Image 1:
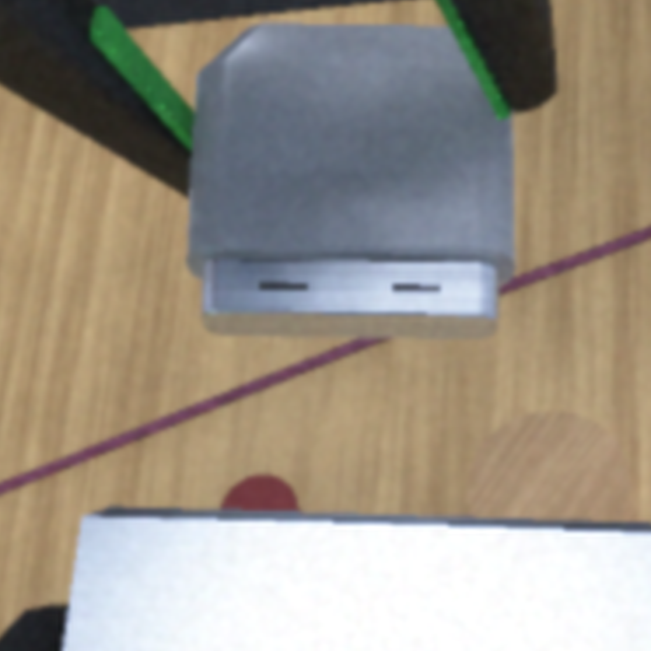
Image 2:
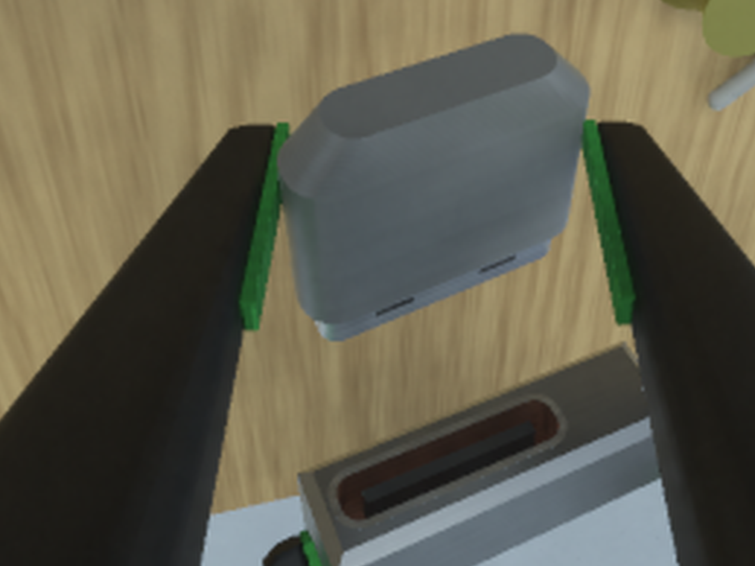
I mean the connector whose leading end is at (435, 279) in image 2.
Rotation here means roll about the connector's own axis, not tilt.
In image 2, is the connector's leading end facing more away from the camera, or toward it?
Away
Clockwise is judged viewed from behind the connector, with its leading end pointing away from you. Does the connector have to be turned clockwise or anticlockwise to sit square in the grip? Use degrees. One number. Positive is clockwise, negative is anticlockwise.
26
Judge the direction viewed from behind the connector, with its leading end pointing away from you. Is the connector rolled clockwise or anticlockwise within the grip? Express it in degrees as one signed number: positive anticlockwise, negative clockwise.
26
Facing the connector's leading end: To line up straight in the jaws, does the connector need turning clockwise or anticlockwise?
Anticlockwise
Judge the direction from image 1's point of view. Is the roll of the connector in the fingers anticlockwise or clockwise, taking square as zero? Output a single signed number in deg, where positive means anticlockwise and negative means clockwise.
-26
